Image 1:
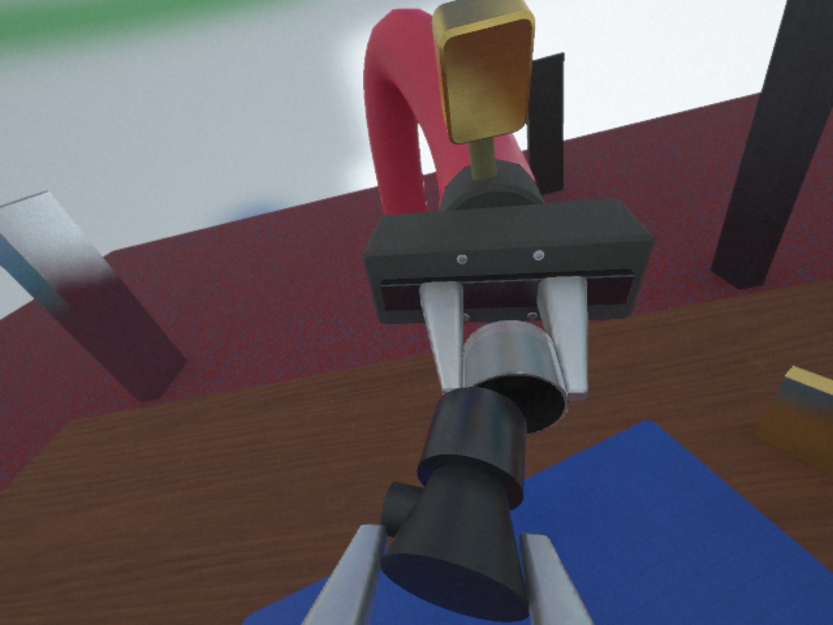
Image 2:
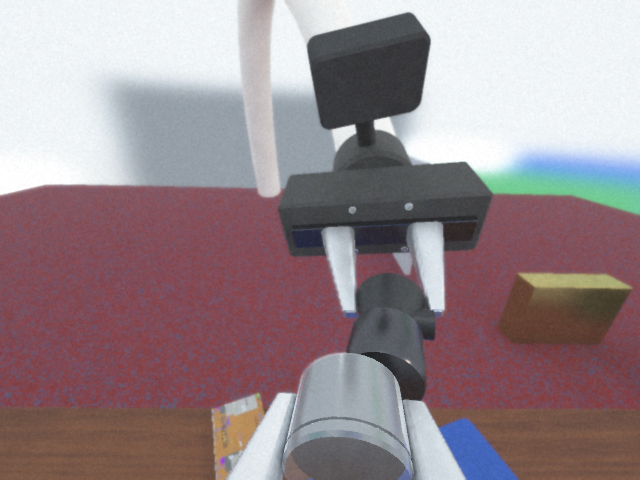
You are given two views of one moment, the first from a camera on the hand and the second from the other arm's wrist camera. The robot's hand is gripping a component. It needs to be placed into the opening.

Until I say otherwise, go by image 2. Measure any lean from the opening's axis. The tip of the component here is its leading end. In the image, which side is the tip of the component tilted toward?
Left

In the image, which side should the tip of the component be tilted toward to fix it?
Right

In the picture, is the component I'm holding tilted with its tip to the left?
Yes

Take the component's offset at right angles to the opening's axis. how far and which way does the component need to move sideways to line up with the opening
12 mm left

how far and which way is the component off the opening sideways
12 mm right

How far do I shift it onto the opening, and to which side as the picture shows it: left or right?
12 mm to the left
